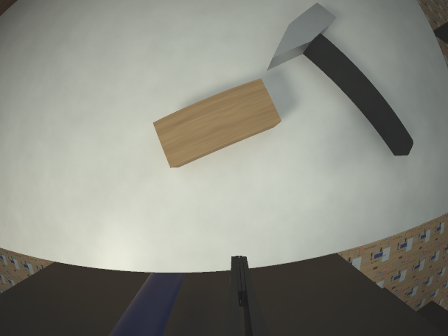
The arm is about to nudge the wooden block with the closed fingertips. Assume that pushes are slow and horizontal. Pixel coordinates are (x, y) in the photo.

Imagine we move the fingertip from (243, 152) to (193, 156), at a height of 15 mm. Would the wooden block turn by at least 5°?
Yes.
